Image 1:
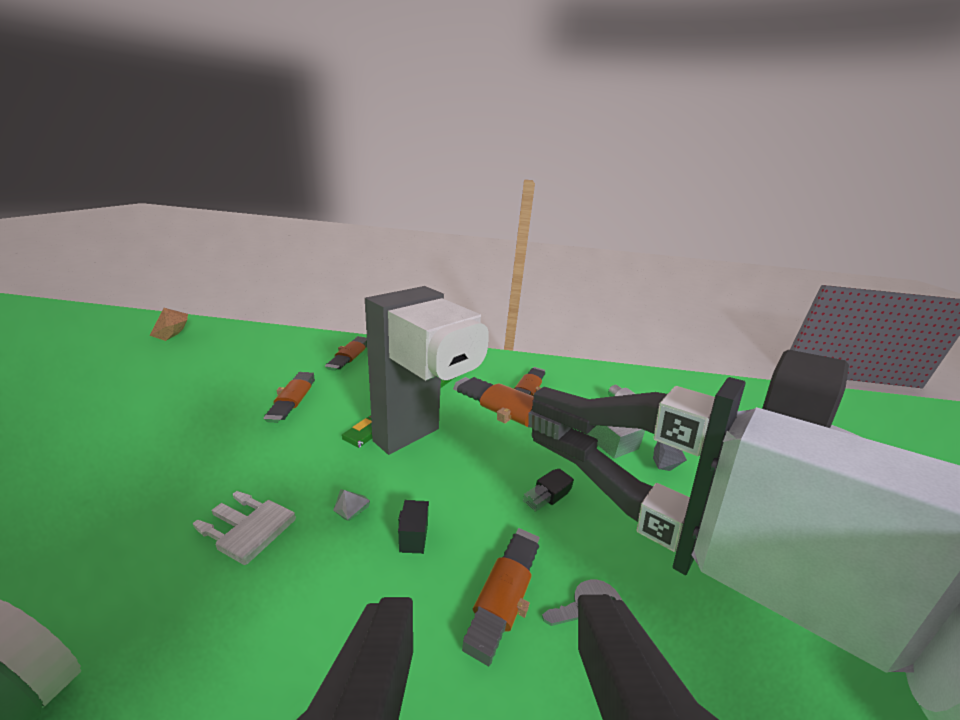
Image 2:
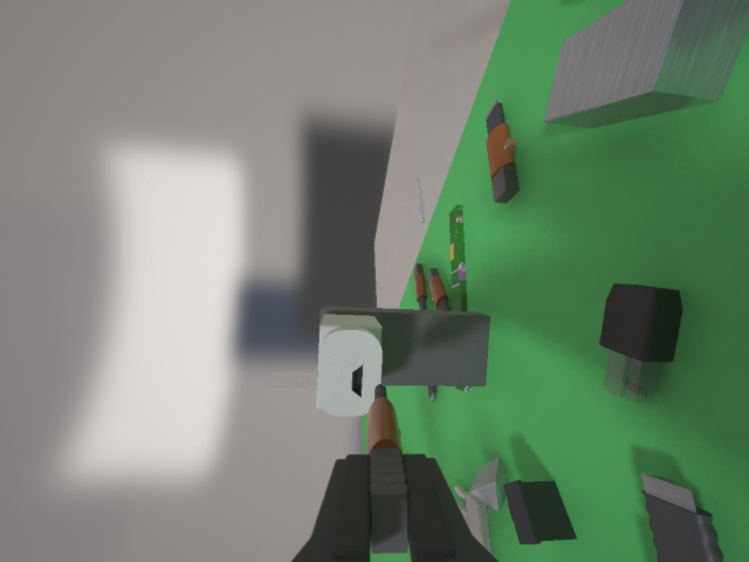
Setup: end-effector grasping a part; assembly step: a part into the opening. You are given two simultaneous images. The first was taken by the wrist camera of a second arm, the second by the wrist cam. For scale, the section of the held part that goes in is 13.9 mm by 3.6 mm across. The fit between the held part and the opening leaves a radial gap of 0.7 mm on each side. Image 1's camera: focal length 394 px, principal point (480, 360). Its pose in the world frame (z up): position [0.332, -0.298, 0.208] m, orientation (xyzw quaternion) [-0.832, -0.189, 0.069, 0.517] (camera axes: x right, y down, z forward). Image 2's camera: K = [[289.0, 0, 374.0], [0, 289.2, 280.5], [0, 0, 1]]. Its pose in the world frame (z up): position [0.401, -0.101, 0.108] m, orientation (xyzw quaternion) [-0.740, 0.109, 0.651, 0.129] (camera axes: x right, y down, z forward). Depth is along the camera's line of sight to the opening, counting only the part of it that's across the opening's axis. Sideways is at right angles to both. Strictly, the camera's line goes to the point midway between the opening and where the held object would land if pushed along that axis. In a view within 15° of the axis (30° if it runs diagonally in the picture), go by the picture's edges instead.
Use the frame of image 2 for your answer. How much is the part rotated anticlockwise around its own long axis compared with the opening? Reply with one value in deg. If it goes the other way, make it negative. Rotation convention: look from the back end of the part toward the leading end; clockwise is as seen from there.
3

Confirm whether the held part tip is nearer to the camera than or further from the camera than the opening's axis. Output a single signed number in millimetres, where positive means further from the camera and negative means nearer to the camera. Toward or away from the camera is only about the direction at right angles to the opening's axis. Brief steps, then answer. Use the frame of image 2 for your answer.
Image 2: leading end at (380, 397), opening at (357, 381)
Image 1: leading end at (460, 382), opening at (458, 358)
Let g be the gap along the axis, d the offset away from image 2's camera, and s the offset to the right in image 2
s ≈ 9.4 mm
In image 2 it looks 9.5 mm out along the axis: 0.36 g + 0.93 d - 0.08 s = 9.5
In image 1 it looks 7.6 mm out along the axis: 0.78 g - 0.39 d + 0.5 s = 7.6
Solving: g = 7.7 mm, d = 8.0 mm
So: 8.0

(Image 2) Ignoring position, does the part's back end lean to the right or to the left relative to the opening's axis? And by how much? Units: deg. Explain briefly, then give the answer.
Leading end at (380, 397)
50 mm back along its center line: (384, 461)
If it were straight, that would be at (401, 466)
The difference has a component of 15.3 px to the left
At about 3.16 px/mm, that's 15.3 / 3.16 = 4.8 mm
Its back end leans asin(4.8 / 50) = 6° that way, so its leading end points to the right
So: left, 6 degrees

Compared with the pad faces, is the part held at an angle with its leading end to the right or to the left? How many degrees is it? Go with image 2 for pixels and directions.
0 degrees

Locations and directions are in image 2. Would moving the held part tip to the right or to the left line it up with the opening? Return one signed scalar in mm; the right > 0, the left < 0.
-9.4

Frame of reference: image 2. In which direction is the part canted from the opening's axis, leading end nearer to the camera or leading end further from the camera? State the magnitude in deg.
further, 3 degrees

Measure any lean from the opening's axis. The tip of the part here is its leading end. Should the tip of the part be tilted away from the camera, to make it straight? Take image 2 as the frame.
No
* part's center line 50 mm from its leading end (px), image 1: (527, 409)
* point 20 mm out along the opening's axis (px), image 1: (482, 371)
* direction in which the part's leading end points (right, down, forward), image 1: [-0.74, -0.26, 0.62]
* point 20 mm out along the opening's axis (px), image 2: (359, 398)
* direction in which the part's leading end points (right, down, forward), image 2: [-0.01, 0.00, 1.00]
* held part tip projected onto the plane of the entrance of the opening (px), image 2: (378, 391)
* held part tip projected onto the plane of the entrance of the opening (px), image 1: (452, 377)

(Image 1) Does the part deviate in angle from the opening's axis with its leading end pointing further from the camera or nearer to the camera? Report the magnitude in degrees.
further, 3 degrees
